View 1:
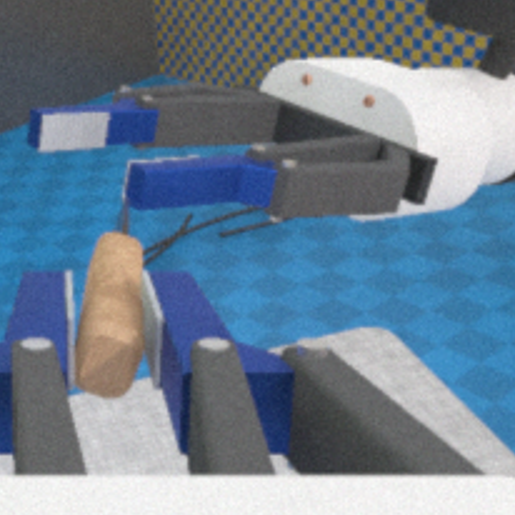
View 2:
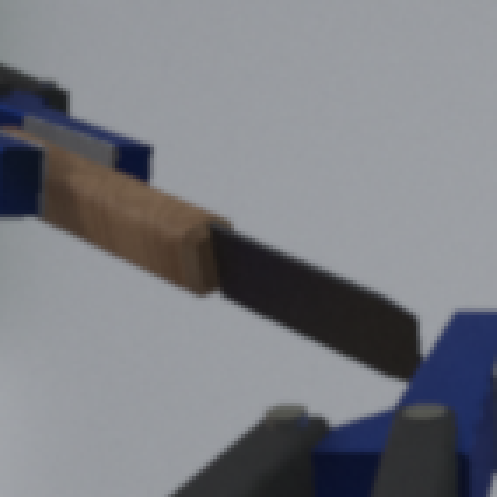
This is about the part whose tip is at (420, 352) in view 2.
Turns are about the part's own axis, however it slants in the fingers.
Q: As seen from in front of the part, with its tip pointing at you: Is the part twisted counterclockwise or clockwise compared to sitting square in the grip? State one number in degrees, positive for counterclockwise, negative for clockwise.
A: 18.2
